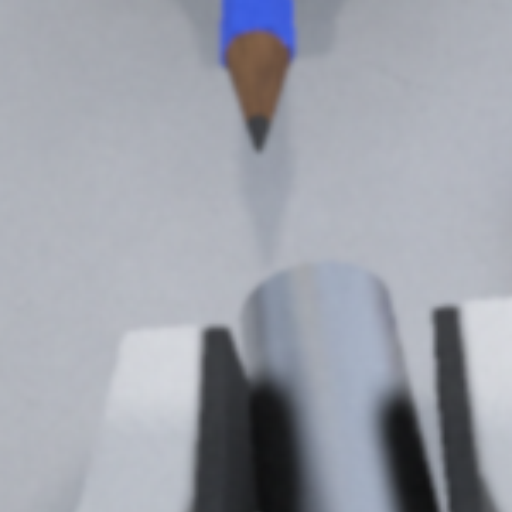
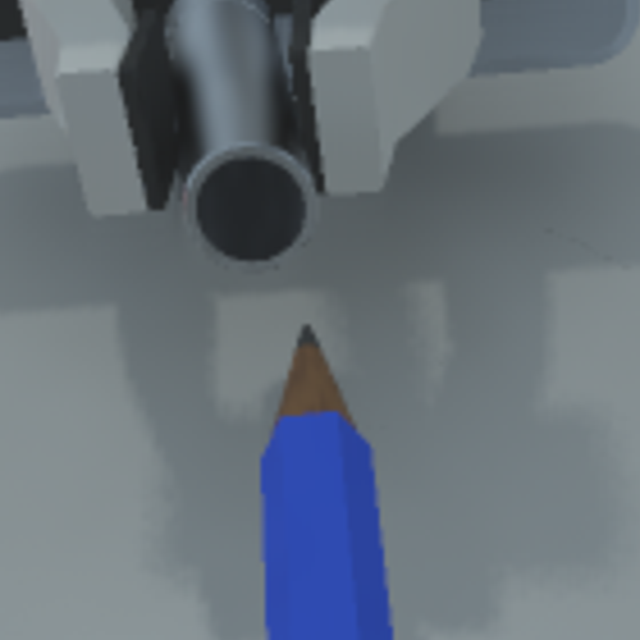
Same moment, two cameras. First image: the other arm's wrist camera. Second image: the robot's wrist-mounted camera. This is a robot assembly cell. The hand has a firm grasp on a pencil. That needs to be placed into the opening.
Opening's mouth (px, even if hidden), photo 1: (316, 310)
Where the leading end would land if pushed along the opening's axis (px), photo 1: (281, 317)
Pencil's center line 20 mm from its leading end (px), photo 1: (257, 60)
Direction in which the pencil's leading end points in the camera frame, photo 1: [0.12, 0.69, -0.72]
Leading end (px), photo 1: (258, 149)
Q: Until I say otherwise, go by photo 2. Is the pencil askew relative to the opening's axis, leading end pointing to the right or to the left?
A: Right
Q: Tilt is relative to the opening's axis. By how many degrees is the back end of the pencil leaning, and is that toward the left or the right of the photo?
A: 4°, toward the left.
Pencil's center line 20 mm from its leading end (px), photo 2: (315, 449)
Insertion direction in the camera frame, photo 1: [0.19, 0.71, -0.68]
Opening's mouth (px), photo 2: (251, 210)
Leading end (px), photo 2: (306, 328)
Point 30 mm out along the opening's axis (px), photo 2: (274, 347)
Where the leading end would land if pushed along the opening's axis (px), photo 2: (281, 206)
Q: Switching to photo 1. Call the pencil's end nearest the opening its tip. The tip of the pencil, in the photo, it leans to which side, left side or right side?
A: left
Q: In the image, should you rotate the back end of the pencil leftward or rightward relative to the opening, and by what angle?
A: Leftward, 4°
